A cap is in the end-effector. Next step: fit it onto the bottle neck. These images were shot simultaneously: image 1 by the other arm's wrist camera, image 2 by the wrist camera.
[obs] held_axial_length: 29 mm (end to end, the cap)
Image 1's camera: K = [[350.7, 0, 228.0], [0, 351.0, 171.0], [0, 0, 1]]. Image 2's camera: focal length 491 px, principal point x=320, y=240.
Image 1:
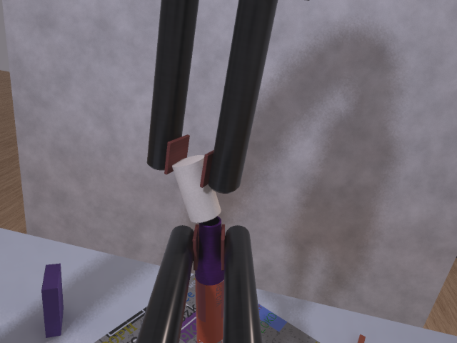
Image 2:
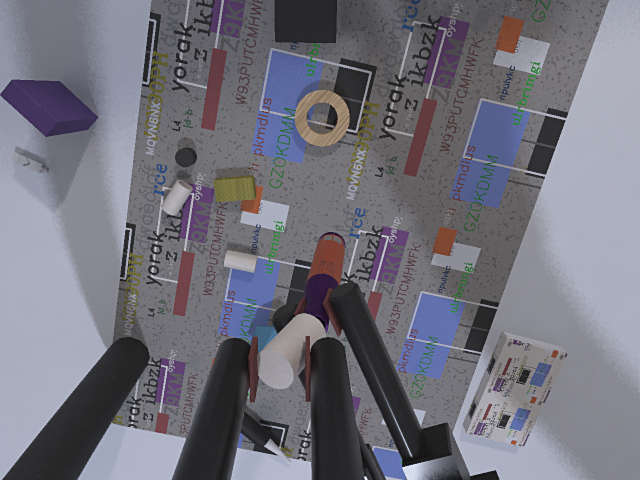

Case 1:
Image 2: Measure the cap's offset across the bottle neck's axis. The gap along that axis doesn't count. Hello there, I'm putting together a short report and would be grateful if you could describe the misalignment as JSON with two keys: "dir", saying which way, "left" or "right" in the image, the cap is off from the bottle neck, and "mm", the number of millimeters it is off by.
{"dir": "left", "mm": 2}
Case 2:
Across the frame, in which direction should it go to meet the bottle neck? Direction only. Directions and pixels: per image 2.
right
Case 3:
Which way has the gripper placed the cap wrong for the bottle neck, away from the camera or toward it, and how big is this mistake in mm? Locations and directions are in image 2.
Away from the camera, 1 mm.
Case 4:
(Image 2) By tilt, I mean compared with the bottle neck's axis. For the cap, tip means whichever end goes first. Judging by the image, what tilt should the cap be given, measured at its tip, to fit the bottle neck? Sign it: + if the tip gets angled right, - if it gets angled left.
-18°
